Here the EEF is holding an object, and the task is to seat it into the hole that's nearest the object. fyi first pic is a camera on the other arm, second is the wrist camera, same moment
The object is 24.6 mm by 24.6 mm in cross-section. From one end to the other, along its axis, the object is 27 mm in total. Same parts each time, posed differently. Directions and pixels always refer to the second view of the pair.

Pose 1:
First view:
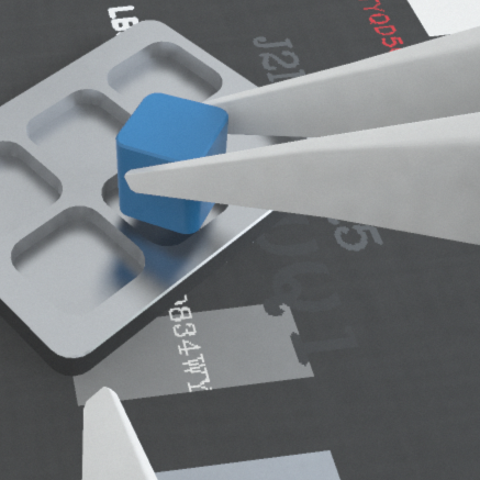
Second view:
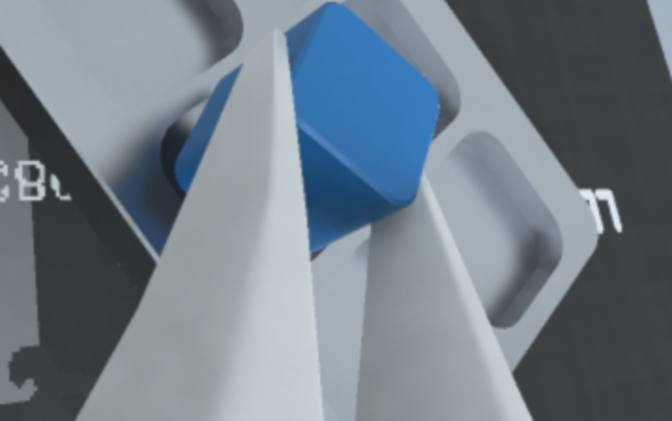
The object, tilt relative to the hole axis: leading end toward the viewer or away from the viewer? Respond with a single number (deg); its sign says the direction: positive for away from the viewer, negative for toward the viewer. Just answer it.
-8
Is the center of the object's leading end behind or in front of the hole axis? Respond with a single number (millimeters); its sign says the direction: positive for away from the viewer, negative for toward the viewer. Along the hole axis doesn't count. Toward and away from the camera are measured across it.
-4.5
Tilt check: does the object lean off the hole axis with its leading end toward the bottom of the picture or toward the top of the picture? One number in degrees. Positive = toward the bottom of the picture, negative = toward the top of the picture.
2

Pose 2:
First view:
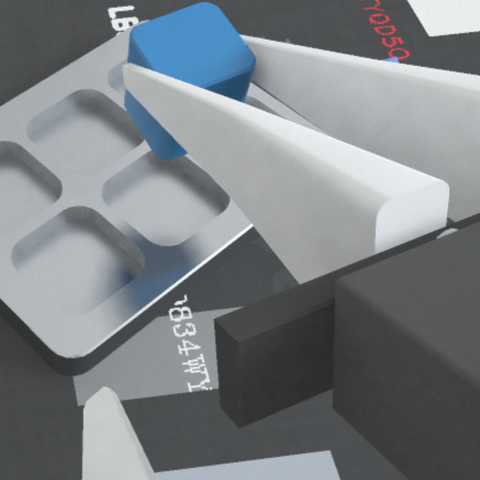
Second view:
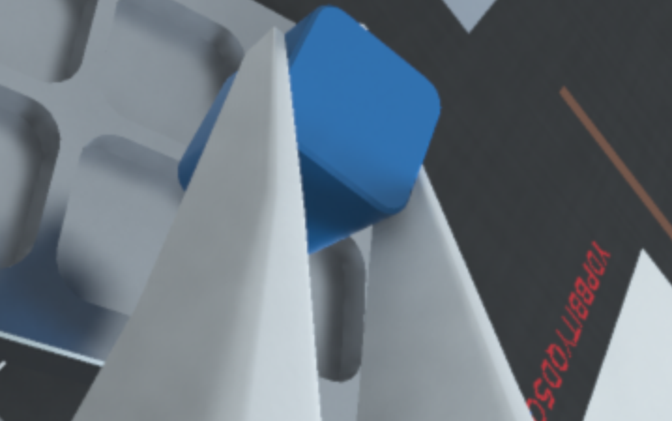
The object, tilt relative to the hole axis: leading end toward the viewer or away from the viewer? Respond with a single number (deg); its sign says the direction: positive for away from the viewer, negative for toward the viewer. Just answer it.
7
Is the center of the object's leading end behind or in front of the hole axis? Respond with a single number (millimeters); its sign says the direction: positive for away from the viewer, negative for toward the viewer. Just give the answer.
2.4

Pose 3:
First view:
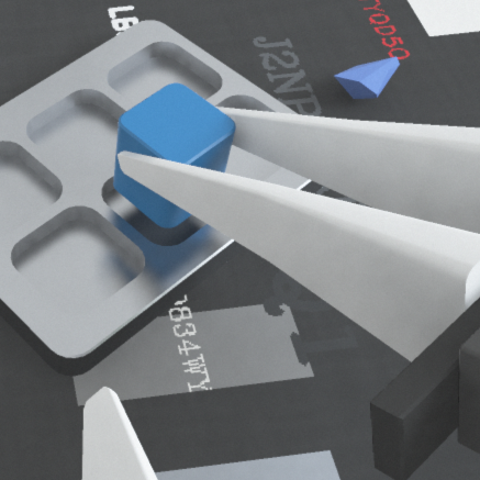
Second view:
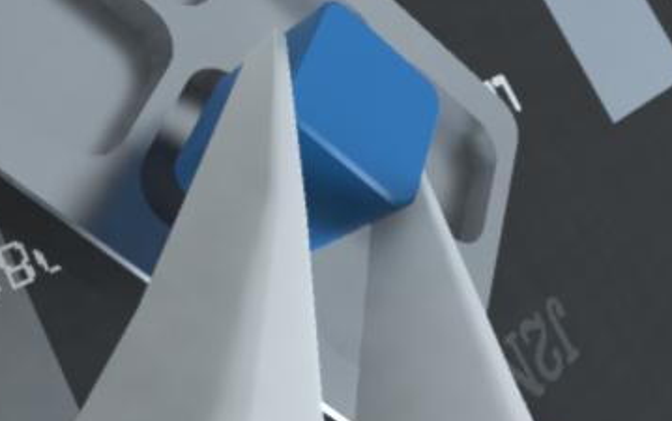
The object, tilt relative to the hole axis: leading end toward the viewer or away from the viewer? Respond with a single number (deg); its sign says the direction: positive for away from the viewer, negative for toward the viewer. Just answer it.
0
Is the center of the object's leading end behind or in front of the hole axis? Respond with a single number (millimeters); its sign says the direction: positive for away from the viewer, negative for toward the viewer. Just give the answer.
0.0
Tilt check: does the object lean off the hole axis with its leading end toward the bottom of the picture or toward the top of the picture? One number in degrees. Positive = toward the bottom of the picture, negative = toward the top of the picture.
0

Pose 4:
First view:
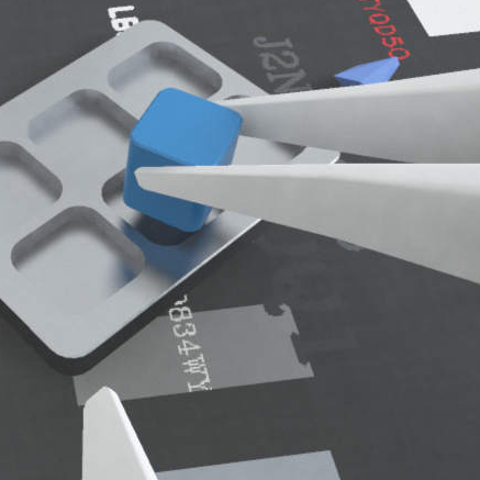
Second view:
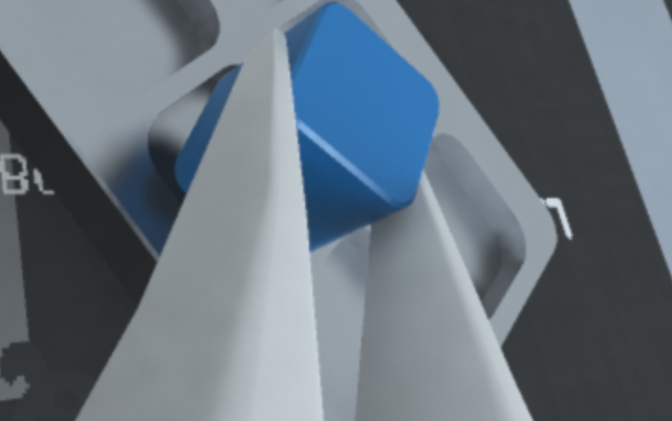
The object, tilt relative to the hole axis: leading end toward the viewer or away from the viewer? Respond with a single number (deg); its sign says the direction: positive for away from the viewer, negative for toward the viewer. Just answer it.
0
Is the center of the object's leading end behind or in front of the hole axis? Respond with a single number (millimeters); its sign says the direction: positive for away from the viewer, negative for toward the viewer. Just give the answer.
-3.0
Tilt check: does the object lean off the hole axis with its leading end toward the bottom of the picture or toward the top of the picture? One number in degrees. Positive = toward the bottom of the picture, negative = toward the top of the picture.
0
